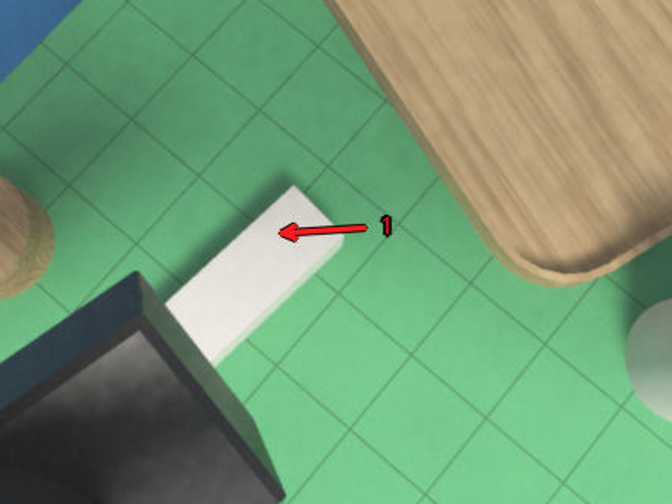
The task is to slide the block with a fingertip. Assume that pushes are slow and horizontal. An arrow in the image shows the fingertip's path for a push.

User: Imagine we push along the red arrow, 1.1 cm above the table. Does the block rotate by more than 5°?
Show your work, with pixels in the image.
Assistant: The push goes from (364, 227) to (282, 233).
In the image, it goes mostly left.
The center of mass is at (248, 282).
The push's line passes above the center of mass.
Pushing left, above the center of mass, turns it counterclockwise.
Answer: Yes
